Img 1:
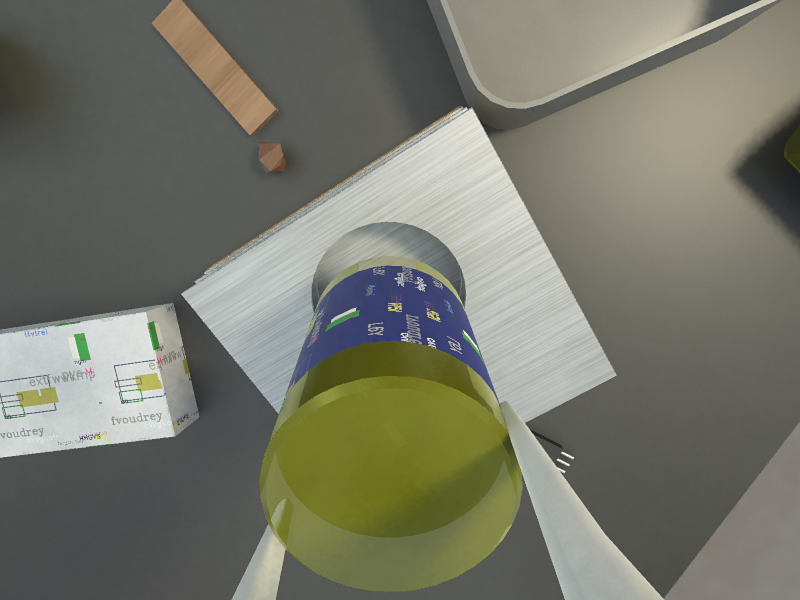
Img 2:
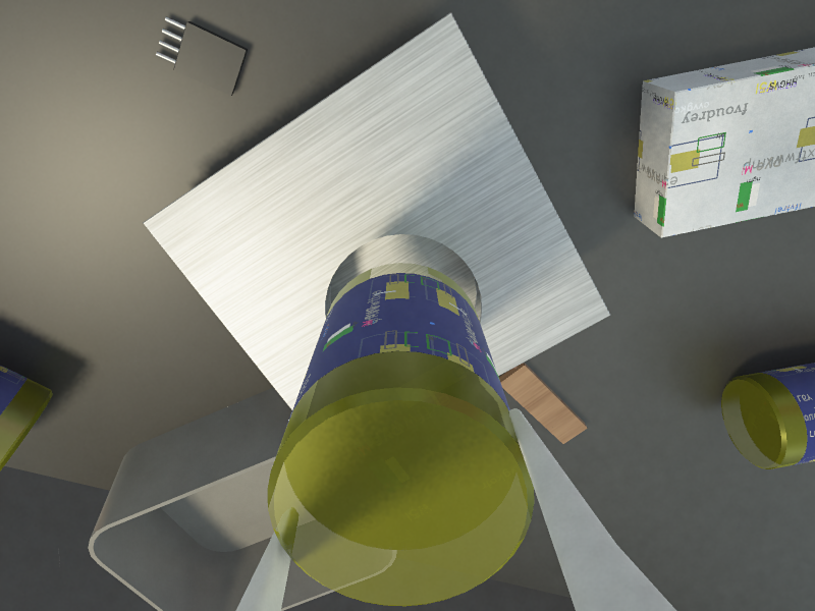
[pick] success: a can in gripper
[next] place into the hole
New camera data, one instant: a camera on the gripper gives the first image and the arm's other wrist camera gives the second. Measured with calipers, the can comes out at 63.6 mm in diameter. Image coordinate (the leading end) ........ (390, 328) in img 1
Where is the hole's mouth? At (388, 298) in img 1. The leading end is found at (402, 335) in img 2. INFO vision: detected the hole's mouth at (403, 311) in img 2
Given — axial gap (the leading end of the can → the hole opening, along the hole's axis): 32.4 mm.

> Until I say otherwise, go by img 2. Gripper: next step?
It's lined up and straight, so push it straight in.
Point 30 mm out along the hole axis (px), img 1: (388, 322)
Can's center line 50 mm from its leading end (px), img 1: (390, 386)
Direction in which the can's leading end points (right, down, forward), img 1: [-0.02, -0.34, 0.94]
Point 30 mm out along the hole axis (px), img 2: (404, 336)
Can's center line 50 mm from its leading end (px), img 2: (401, 396)
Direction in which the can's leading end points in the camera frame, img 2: [-0.01, -0.35, 0.94]
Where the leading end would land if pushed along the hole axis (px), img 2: (401, 308)
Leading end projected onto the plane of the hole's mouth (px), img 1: (390, 301)
